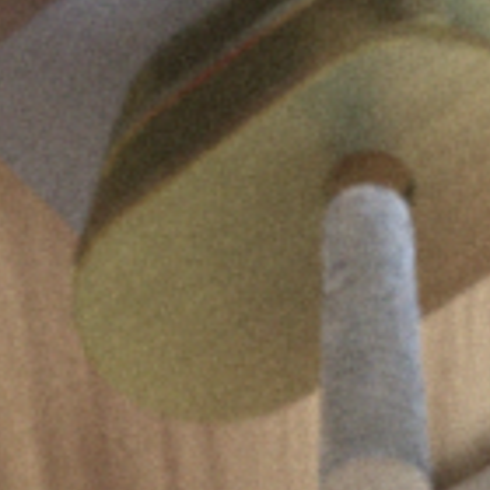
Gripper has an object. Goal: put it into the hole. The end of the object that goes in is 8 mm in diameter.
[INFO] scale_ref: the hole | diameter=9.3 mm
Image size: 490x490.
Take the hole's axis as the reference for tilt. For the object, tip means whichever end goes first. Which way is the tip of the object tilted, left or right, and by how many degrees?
Right, 3 degrees
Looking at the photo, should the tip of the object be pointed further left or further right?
It should be pointed further left.
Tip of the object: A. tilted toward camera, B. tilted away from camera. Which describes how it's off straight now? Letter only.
A
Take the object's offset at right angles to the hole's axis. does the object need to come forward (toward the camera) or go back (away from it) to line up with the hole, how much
back, 2.7 mm
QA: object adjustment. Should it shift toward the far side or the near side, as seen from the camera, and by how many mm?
Far side, 2.7 mm
